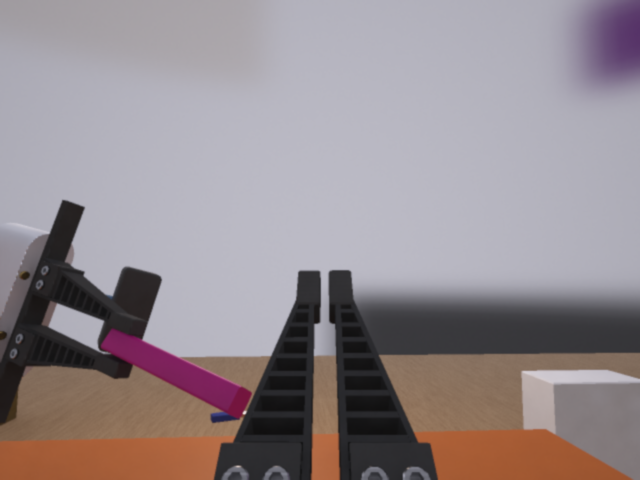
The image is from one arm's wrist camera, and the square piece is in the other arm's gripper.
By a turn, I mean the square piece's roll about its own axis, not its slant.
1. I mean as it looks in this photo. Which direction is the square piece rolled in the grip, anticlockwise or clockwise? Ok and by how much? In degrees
Clockwise, 18.0°
